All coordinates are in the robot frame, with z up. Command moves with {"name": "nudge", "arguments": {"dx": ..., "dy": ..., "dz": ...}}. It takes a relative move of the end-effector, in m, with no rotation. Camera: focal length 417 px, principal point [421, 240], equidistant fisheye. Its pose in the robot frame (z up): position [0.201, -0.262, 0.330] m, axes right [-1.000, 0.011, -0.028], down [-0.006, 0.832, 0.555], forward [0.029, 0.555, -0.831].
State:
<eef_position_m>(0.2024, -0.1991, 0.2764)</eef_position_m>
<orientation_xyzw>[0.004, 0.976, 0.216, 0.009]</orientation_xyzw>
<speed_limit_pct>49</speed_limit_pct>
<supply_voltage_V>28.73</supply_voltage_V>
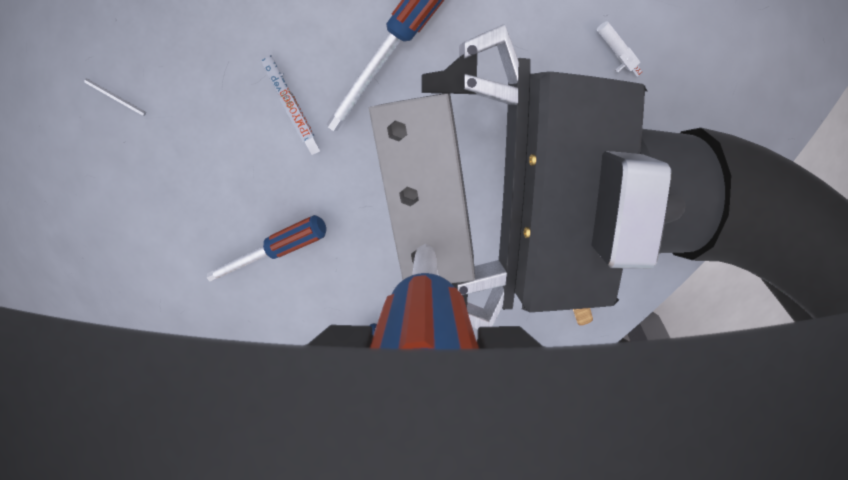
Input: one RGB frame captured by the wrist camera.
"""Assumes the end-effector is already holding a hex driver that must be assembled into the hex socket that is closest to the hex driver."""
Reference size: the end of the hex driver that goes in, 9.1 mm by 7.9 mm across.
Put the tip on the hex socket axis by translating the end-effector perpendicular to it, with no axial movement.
{"name": "nudge", "arguments": {"dx": 0.0028, "dy": 0.0037, "dz": 0.0006}}
